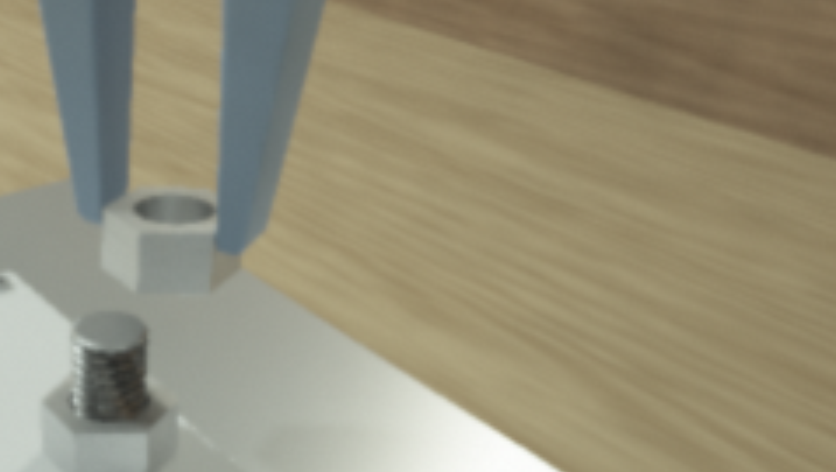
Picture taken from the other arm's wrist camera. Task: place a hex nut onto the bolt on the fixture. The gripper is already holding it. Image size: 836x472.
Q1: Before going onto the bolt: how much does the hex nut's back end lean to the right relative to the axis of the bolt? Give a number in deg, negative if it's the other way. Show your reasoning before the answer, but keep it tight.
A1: Bottom at (170, 269)
10 mm back along its center line: (174, 210)
If it were straight, that would be at (172, 211)
The difference has a component of 1.3 px to the right
At about 6.45 px/mm, that's 1.3 / 6.45 = 0.2 mm
Its back end leans asin(0.2 / 10) = 1° that way, so its bottom points to the left
=> 1

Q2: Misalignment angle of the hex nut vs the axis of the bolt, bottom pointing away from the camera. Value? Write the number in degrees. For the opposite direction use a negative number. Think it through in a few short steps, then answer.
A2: Bottom at (170, 269)
10 mm back along its center line: (174, 210)
If it were straight, that would be at (172, 211)
The difference has a component of 1.5 px further from the camera
At about 2.69 px/mm, that's 1.5 / 2.69 = 0.6 mm
Its back end leans asin(0.6 / 10) = 3° that way, so its bottom points nearer to the camera
=> -3

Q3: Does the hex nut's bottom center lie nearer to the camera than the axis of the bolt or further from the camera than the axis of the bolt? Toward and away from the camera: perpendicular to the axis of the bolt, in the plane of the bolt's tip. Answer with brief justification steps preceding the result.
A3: Bottom at (170, 269), bolt at (109, 327)
Gap along the axis ≈ 2.6 mm
Pushed straight on, it lands at (170, 284)
Its miss has a component of 44.0 px further from the camera
Scale that way ≈ 3.05 px/mm
Offset = 44.0 / 3.05 = 14.4 mm
=> further

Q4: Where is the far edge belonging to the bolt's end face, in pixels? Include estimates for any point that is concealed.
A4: (110, 309)

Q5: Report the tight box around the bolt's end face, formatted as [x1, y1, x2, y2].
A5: [72, 309, 147, 346]

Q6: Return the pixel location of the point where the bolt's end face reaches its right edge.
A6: (147, 328)

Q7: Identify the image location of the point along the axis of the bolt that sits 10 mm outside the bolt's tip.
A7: (109, 268)

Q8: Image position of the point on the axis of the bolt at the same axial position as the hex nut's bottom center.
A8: (109, 313)
